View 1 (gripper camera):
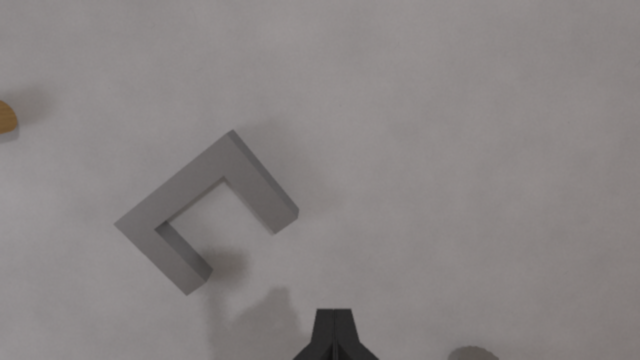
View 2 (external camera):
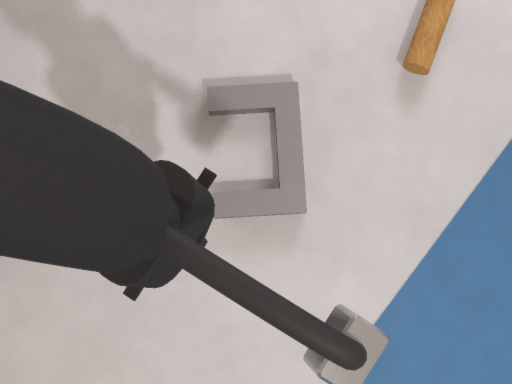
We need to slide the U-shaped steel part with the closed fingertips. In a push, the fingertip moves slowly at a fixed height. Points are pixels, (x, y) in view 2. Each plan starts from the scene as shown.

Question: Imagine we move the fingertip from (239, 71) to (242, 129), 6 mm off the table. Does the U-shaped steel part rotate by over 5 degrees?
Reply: Yes

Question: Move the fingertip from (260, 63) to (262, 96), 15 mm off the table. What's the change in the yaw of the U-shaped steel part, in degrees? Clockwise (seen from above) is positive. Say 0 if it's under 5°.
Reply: 0

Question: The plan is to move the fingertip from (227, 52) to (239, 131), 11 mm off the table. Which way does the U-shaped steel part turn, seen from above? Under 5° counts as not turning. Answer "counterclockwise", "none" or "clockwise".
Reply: counterclockwise

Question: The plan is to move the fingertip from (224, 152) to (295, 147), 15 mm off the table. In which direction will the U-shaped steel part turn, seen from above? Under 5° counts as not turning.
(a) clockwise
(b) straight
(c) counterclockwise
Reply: b

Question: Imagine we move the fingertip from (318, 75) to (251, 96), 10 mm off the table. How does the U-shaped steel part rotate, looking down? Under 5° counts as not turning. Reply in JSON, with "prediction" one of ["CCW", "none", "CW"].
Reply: {"prediction": "CCW"}

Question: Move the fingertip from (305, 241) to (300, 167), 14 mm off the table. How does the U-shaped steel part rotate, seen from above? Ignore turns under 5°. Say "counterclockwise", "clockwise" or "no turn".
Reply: counterclockwise
